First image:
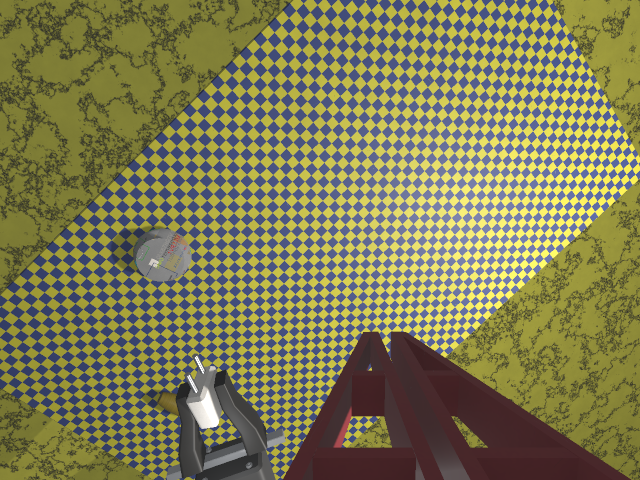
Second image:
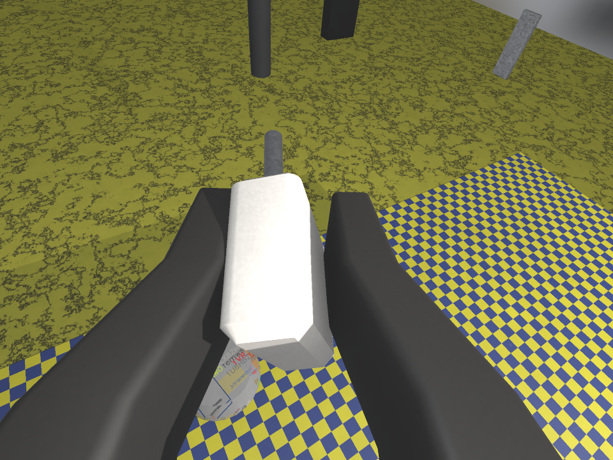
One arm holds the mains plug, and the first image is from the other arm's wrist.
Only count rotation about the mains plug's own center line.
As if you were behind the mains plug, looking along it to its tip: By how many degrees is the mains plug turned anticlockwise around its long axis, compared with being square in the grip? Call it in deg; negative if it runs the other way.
15
